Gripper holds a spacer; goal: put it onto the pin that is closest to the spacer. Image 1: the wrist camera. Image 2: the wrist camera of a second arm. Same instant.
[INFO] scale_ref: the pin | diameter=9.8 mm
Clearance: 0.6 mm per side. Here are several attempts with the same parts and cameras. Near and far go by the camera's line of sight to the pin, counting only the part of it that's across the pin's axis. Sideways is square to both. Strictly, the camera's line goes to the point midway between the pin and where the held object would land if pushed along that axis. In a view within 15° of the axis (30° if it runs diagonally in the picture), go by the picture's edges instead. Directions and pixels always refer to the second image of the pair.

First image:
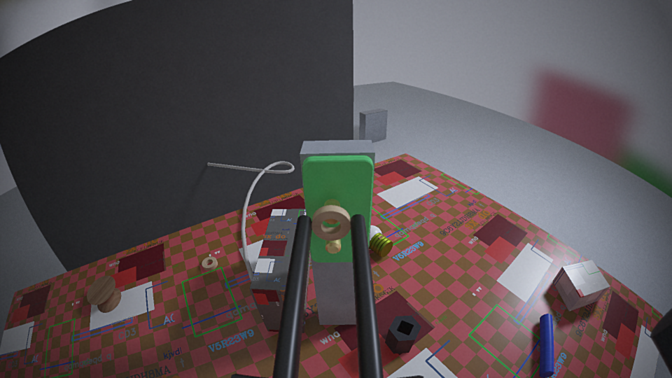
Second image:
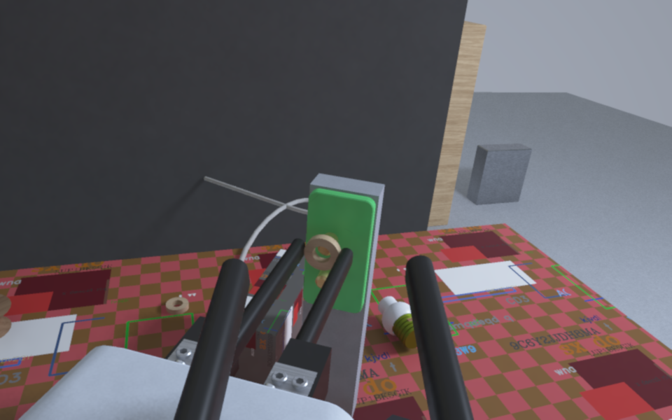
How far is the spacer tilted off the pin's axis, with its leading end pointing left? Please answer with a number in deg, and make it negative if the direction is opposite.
0
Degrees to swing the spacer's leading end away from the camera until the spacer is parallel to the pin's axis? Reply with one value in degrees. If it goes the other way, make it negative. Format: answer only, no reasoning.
0
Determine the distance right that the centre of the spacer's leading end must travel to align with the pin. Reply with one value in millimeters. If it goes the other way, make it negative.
0.3
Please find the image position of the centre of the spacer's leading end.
(323, 250)
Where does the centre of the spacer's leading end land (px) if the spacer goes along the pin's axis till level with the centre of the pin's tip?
(324, 249)

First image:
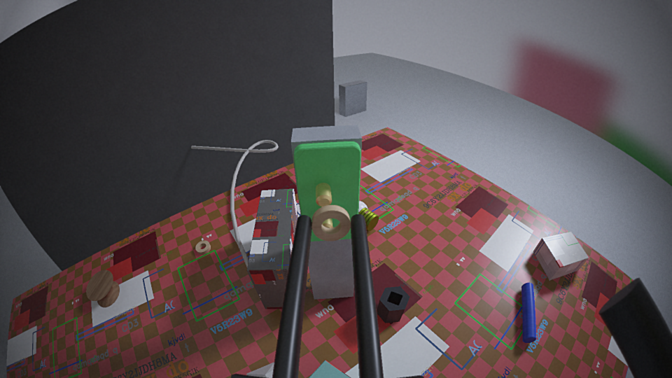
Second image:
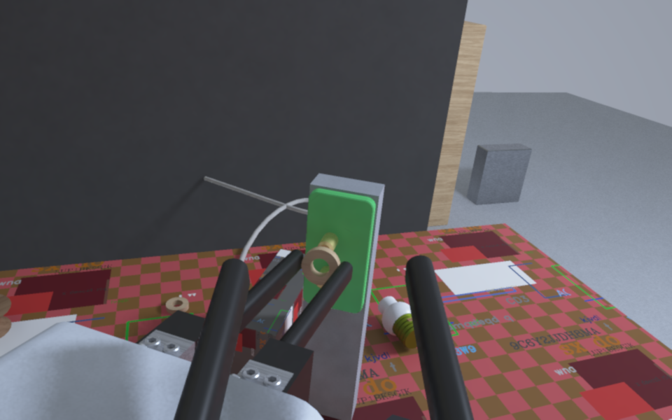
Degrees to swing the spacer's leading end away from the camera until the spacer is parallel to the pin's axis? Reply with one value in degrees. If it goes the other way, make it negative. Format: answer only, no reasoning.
-8
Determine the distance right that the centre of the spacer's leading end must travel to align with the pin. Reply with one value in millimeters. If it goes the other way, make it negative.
-2.9
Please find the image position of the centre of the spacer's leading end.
(322, 263)
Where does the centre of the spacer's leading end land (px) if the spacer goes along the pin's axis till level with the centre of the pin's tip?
(329, 250)

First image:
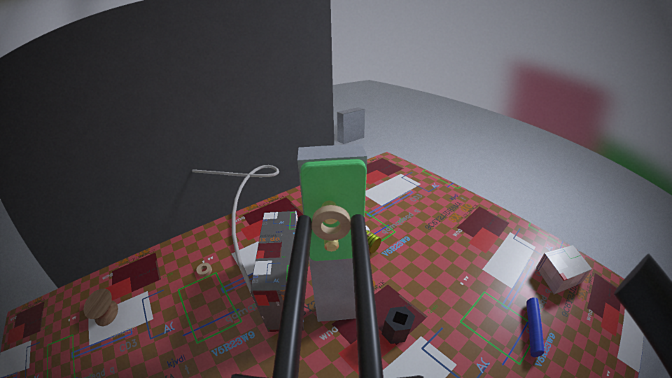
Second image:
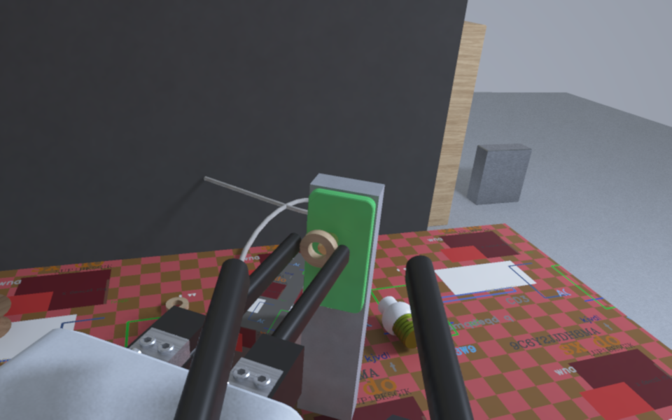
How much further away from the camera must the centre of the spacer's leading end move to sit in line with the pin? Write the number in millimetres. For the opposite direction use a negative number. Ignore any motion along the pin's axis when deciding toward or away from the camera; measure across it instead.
7.2
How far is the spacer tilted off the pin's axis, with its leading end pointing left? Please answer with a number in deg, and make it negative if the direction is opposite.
-5
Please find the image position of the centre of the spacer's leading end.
(320, 246)
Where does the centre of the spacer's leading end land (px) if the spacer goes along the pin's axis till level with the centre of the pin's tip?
(325, 238)

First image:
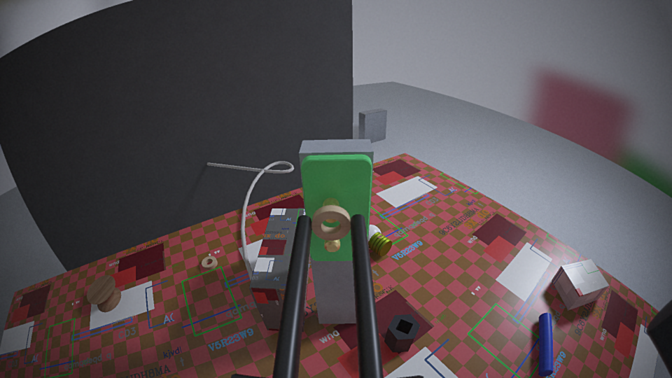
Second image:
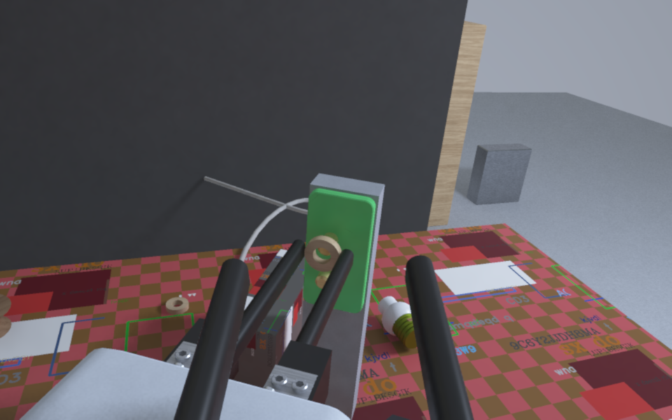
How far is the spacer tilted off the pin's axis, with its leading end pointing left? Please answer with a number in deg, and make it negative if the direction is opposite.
0
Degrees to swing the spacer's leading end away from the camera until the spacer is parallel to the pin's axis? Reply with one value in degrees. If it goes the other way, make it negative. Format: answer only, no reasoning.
0
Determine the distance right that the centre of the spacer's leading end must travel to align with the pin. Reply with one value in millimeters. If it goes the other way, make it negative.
-0.3
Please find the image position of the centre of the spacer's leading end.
(324, 251)
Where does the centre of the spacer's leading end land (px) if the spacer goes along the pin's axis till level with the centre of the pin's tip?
(325, 249)

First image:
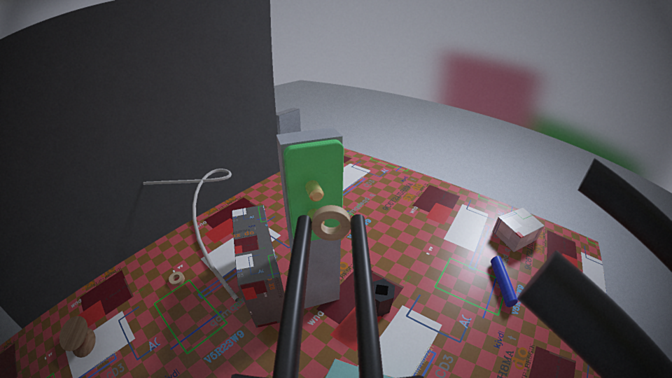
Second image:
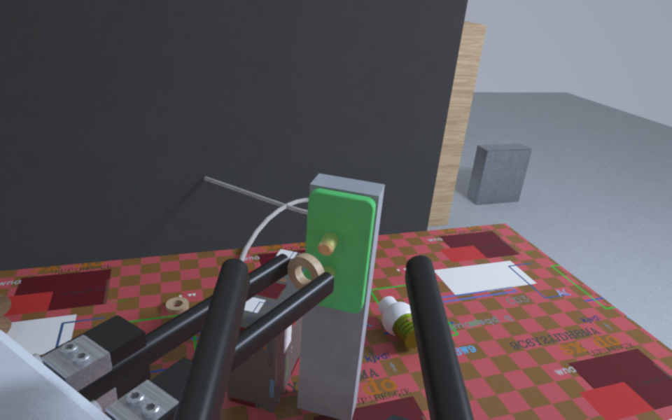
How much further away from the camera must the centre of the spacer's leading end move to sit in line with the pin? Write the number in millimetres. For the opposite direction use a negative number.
2.7
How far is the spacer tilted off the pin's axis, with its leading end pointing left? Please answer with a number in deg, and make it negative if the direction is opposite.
-18
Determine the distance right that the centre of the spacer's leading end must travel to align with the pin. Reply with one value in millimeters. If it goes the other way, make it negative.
1.5
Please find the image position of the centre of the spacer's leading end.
(309, 271)
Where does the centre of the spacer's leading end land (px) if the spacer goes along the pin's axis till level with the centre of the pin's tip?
(324, 245)

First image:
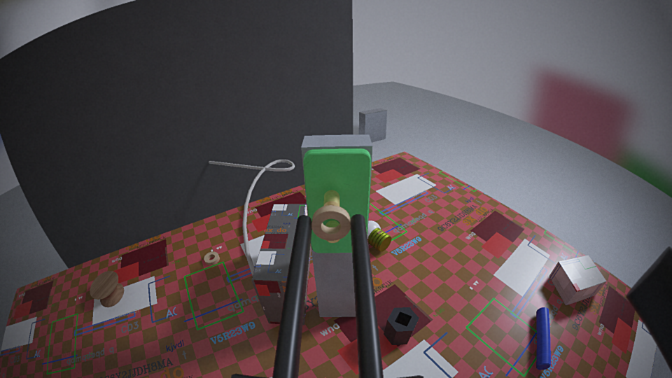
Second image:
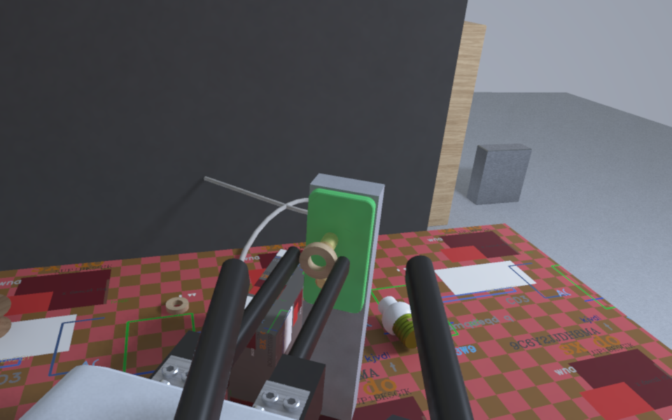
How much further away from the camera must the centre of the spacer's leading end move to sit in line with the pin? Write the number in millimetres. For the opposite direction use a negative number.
0.0
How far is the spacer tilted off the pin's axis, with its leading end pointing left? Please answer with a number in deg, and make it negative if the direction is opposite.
0
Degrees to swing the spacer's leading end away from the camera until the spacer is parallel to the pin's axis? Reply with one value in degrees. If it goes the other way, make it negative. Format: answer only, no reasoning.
0
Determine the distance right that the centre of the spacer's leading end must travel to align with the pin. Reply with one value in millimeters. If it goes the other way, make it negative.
0.0
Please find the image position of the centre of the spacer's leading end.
(319, 258)
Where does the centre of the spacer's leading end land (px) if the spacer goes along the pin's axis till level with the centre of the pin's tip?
(324, 249)
